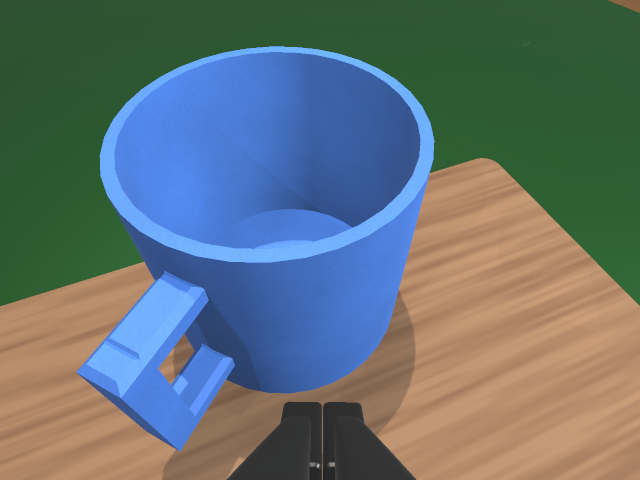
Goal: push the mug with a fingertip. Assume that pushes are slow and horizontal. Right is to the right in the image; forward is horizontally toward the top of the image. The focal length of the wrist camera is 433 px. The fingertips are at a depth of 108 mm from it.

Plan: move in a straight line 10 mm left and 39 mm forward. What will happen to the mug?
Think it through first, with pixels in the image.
The push goes from (322, 434) to (289, 297).
In the image, it goes mostly up.
The center of mass is at (274, 250). Projected to the push's height, it's at (272, 241).
The push's line passes through the center of mass.
Pushing up, through the center of mass, slides it with almost no turn.
Answer: It slides along with almost no turn.
